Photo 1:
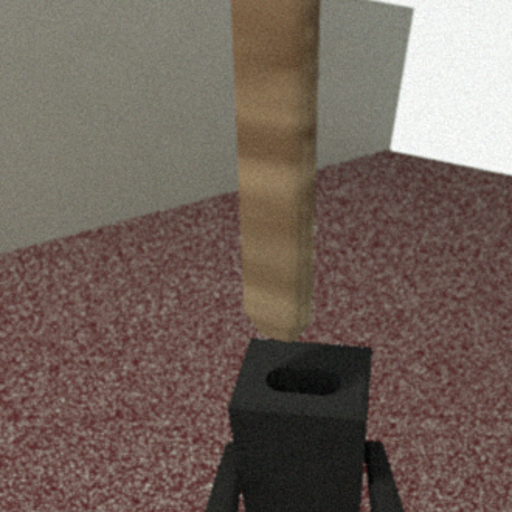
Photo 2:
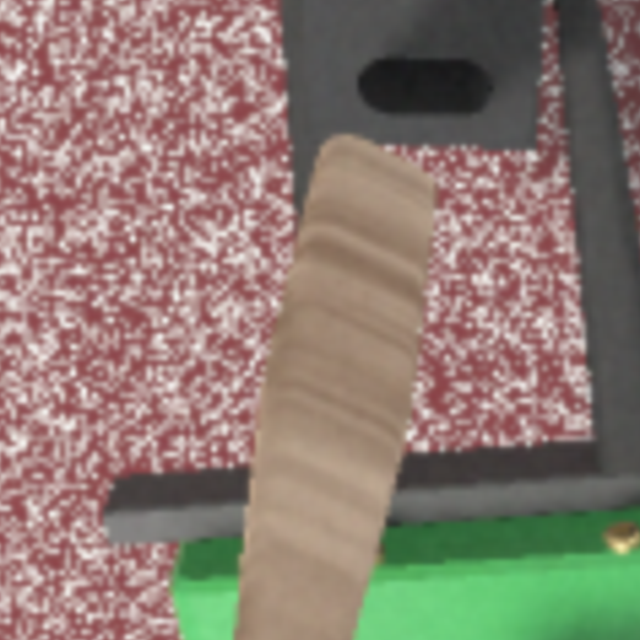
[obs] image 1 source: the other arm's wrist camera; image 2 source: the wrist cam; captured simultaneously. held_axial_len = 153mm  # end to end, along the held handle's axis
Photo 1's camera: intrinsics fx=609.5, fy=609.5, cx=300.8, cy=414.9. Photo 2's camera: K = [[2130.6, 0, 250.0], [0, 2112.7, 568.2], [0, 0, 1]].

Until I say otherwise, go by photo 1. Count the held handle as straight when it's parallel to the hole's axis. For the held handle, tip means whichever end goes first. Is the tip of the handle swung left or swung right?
It's swung left.
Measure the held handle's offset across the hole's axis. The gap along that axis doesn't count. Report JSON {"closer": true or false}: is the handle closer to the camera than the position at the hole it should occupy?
{"closer": true}
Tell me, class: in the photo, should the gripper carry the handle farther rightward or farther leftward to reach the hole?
It should carry it farther rightward.
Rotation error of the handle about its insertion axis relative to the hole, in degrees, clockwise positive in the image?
+26
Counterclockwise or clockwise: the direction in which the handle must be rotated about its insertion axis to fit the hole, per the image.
counterclockwise
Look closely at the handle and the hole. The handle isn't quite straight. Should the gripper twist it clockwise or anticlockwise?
anticlockwise
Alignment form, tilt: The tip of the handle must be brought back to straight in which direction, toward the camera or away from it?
The tip must be brought back 12° away from the camera.
